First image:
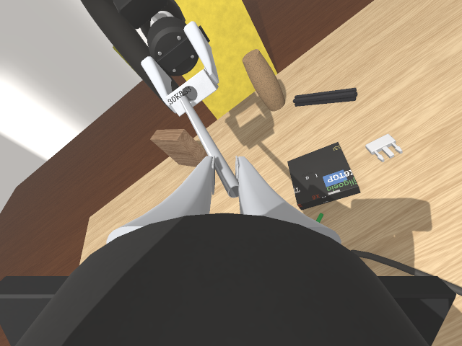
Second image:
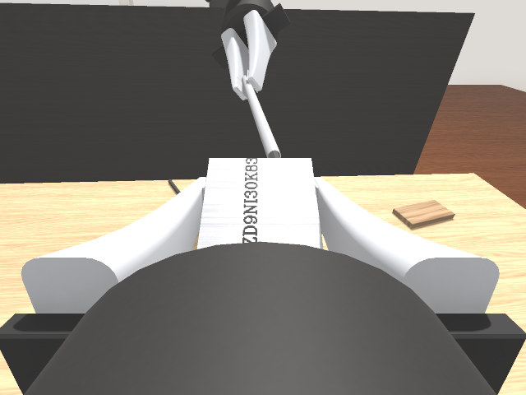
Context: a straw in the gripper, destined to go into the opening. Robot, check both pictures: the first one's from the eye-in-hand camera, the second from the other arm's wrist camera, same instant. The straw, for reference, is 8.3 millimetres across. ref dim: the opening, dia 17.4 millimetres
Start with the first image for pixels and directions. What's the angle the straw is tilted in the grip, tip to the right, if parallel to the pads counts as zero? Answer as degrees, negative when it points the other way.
-18
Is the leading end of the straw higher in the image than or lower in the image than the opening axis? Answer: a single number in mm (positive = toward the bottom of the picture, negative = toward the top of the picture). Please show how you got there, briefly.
Tip at [183, 99], opening at [189, 94]
Gap along the axis ≈ 12.6 mm
Pushed straight in, it lands at [185, 98]
Its miss has a component of 4.5 px toward the bottom of the picture
Scale that way ≈ 0.92 px/mm
Offset = 4.5 / 0.92 = 4.9 mm
=> +4.9
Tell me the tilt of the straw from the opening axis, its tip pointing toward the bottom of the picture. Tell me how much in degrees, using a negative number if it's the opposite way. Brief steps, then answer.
Tip at [183, 99]
50 mm back along its center line: [192, 115]
If it were straight, that would be at [174, 105]
The difference has a component of 10.6 px toward the bottom of the picture
At about 1.13 px/mm, that's 10.6 / 1.13 = 9.4 mm
Its tail end leans asin(9.4 / 50) = 11° that way, so its tip points toward the top of the picture
=> -11
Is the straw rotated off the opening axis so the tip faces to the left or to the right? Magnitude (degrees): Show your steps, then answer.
Tip at [183, 99]
50 mm back along its center line: [192, 115]
If it were straight, that would be at [174, 105]
The difference has a component of 16.6 px to the right
At about 1.1 px/mm, that's 16.6 / 1.1 = 15.1 mm
Its tail end leans asin(15.1 / 50) = 18° that way, so its tip points to the left
=> 18° left
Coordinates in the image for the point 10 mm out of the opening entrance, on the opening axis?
[188, 94]
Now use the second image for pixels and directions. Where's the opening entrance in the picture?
[262, 171]
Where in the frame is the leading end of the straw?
[274, 156]
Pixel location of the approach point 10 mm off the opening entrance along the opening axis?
[262, 158]
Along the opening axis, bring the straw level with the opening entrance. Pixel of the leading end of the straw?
[274, 173]
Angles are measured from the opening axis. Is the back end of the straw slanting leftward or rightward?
It slants leftward.
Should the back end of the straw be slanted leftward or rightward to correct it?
It should be slanted rightward.
